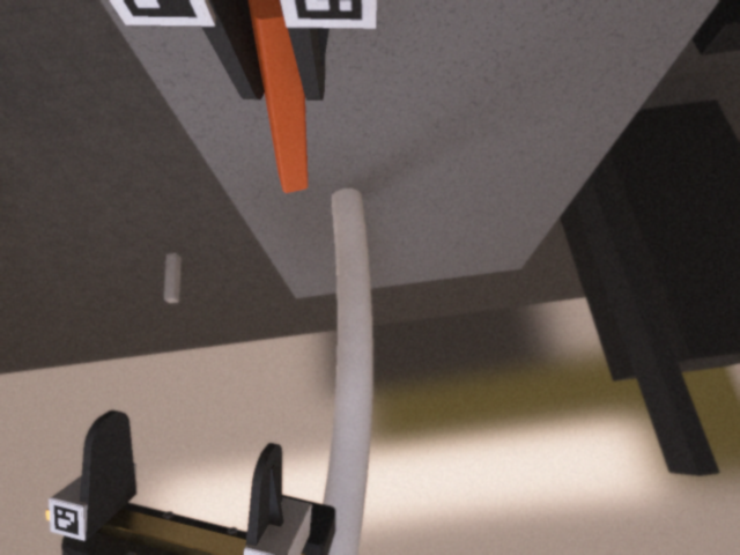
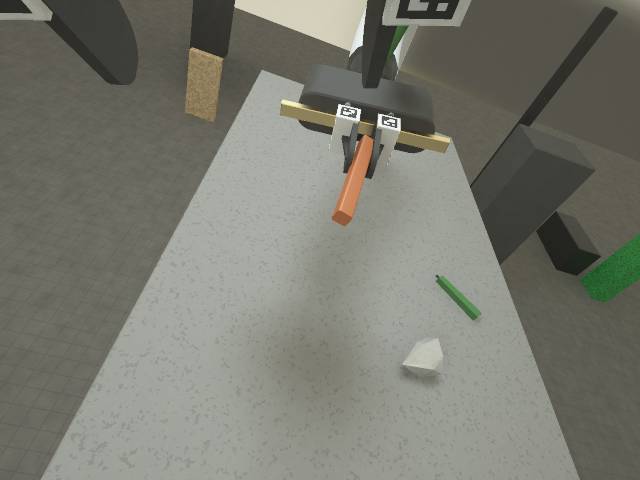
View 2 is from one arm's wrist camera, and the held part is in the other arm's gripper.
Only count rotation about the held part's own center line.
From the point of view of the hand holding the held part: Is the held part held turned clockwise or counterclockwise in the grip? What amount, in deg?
17 degrees counterclockwise
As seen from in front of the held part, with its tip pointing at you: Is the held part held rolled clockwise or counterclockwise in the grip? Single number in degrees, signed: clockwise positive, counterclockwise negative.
17
